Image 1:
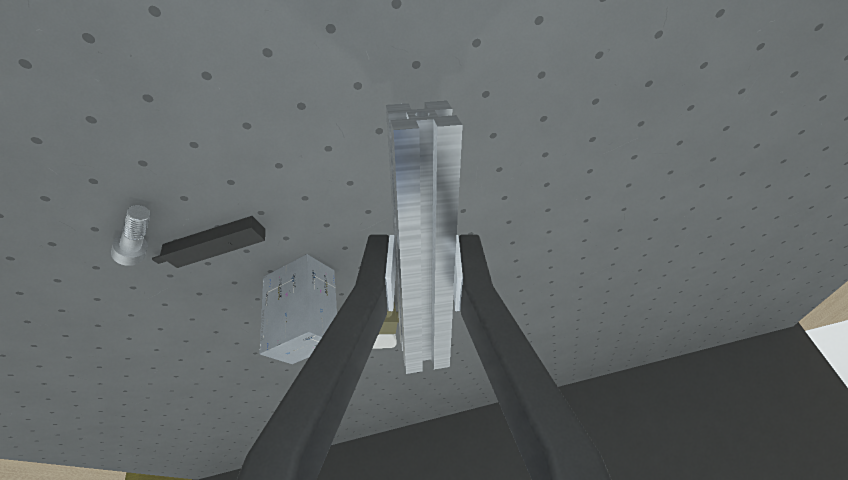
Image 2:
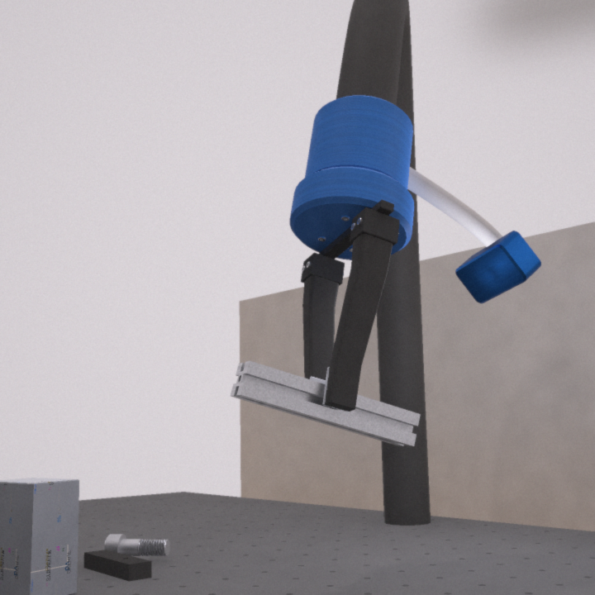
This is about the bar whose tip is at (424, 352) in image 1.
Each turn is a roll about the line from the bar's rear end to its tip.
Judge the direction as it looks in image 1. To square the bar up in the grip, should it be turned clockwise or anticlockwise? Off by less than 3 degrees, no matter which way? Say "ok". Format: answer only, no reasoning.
Clockwise

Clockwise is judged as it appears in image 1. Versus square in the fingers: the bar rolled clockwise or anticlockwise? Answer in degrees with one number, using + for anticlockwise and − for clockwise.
10

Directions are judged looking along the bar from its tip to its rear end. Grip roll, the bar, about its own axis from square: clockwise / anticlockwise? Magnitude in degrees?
Clockwise, 10 degrees
